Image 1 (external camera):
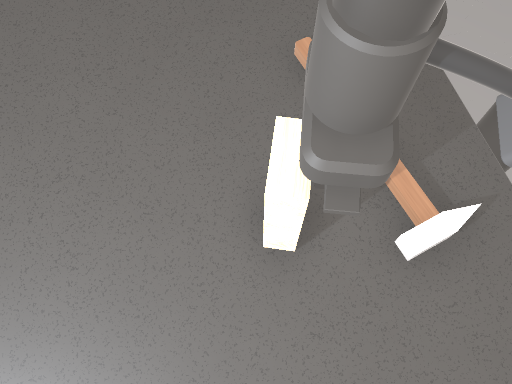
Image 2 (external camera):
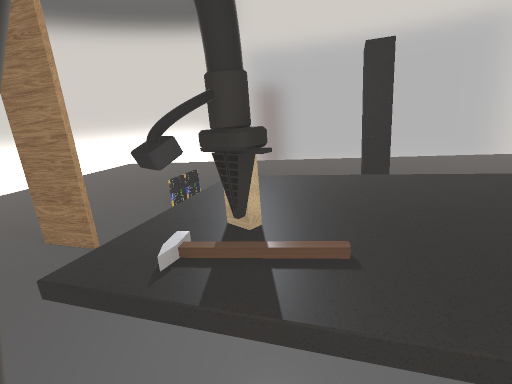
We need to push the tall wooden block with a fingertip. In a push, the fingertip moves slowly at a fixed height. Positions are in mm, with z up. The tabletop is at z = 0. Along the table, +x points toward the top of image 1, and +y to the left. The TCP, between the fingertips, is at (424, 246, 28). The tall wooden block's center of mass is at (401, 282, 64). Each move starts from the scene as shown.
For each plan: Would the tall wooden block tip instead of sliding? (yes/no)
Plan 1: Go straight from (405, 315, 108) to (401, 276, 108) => yes
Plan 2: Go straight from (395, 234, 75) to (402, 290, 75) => yes
